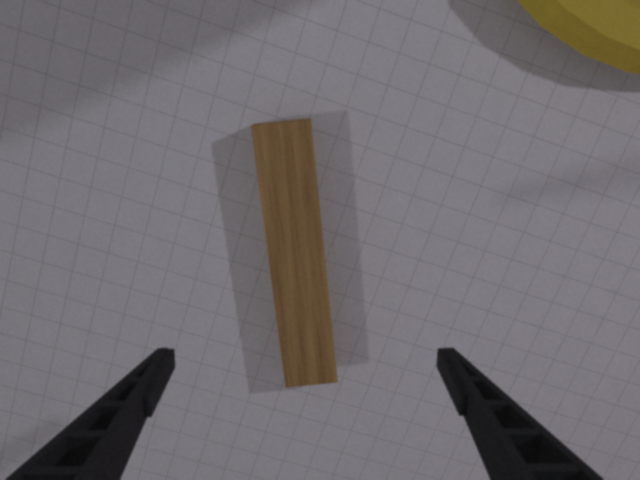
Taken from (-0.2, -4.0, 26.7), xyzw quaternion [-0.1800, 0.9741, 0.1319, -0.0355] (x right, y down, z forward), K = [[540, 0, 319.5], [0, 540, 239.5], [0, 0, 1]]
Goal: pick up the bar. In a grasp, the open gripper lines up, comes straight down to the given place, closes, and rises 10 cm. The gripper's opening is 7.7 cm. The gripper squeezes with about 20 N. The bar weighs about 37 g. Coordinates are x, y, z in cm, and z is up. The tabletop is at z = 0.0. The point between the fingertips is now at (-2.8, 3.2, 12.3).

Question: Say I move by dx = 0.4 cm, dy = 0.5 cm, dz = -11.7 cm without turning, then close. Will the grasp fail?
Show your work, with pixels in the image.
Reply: Open fingertips: (219, 252) and (371, 253)
Their height above the table: 0.6 cm
Way in: clear.
The fingers overlap it by 1.0 cm from their tips.
Width at the pads: 2.7 cm
Once gripped, the pads press on it about 5° from head-on.
Weight: about 37 g
Center of mass: (297, 257), 0.2 cm horizontally from the middle of where it's gripped
The pads can hold that.
Answer: No

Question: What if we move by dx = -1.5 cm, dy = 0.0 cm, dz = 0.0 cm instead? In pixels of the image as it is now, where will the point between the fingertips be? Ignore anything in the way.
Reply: (355, 372)

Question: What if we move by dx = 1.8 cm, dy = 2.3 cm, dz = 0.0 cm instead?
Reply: (223, 401)

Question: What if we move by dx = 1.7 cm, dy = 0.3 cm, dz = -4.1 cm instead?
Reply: (262, 294)

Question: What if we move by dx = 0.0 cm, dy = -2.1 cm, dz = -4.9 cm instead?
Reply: (326, 246)

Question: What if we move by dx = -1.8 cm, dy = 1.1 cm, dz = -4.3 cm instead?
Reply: (340, 342)

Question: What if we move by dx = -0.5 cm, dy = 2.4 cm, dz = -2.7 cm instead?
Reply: (297, 382)
